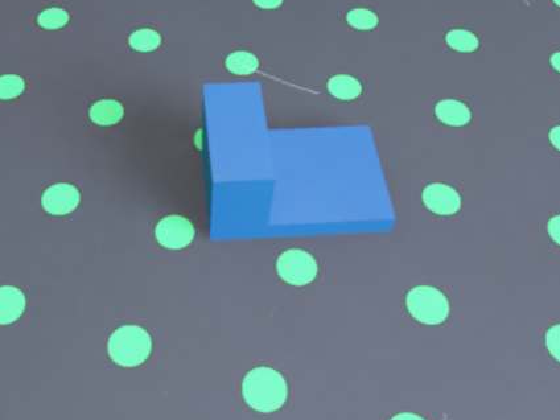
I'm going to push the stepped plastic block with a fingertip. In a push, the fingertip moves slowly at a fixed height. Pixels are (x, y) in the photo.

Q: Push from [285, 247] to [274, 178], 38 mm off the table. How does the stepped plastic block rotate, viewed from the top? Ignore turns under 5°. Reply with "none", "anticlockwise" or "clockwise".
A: none

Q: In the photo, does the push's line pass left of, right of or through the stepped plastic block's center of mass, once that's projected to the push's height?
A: Through it

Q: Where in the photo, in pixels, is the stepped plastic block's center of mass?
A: [264, 167]

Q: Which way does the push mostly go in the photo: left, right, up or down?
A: up
